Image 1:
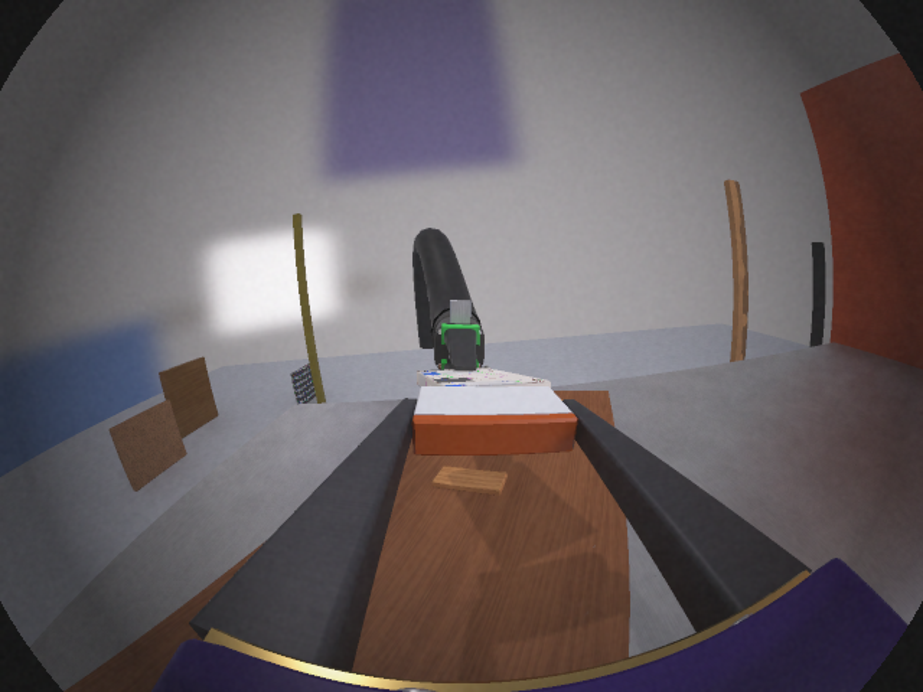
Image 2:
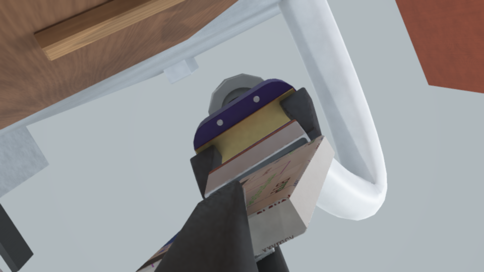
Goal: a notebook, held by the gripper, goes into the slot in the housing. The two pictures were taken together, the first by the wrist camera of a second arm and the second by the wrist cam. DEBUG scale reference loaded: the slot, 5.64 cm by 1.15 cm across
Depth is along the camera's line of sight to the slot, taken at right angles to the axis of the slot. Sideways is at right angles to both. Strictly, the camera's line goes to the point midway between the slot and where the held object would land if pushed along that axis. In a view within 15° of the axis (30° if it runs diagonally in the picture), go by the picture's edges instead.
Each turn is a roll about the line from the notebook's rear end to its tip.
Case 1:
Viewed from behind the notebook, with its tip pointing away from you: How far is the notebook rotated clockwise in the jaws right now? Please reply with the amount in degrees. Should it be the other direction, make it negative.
-1.3
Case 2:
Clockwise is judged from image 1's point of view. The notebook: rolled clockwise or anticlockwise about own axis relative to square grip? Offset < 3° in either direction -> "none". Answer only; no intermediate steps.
none
